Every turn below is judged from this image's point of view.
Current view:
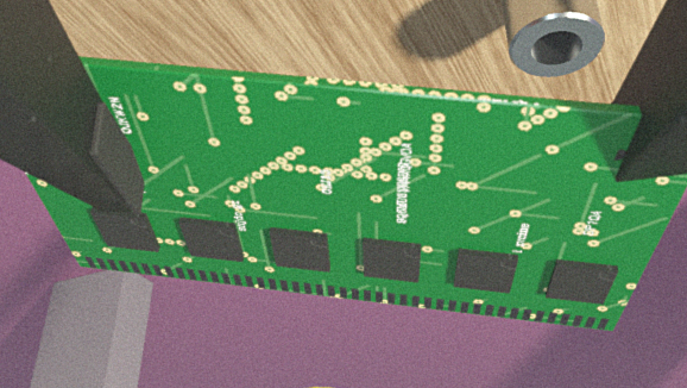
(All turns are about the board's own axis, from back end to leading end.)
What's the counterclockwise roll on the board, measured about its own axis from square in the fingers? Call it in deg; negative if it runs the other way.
-8.5
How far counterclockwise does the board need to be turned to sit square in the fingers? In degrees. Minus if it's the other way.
8.5
